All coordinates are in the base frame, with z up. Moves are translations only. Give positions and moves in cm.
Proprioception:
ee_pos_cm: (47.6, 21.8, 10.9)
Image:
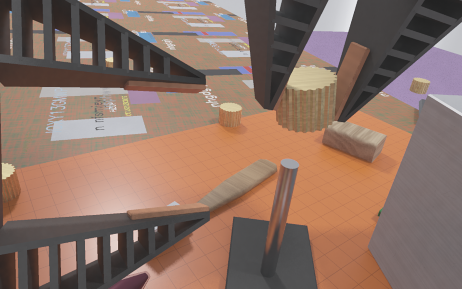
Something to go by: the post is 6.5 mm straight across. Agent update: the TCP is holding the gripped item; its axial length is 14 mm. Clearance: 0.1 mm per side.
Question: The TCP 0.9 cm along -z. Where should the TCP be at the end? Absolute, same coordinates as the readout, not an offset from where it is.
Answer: (47.6, 21.8, 10.0)
